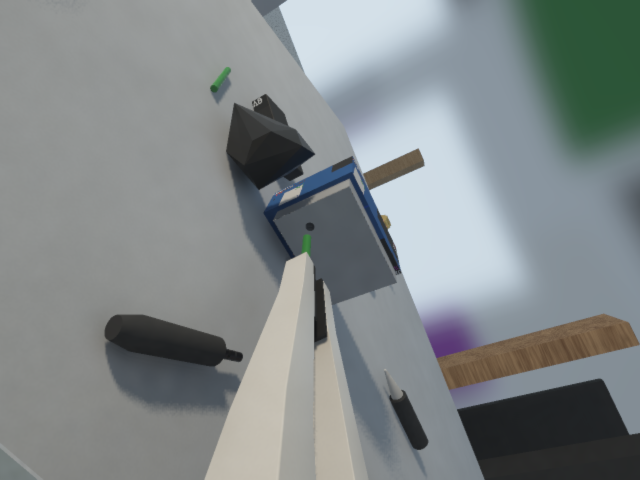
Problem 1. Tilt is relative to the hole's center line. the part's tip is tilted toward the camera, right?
yes

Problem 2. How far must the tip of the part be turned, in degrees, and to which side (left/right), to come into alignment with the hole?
6 degrees, right
